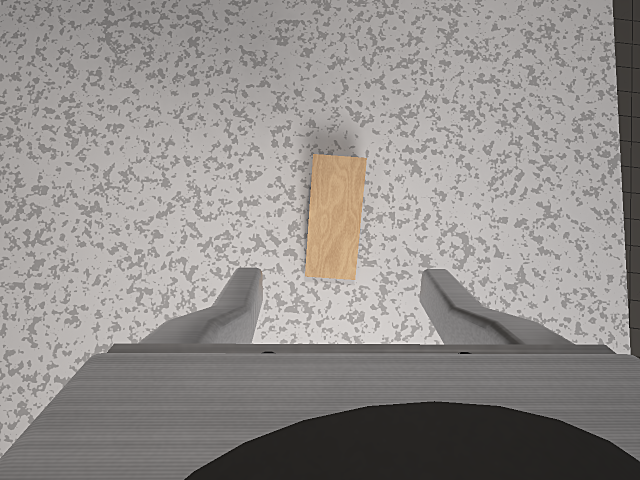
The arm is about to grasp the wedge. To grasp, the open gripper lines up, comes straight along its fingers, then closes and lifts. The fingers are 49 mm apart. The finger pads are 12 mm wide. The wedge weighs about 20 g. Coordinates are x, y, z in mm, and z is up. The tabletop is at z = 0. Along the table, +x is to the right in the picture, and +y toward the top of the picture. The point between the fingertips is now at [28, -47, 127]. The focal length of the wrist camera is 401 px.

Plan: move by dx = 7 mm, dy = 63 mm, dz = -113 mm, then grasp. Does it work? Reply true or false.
true
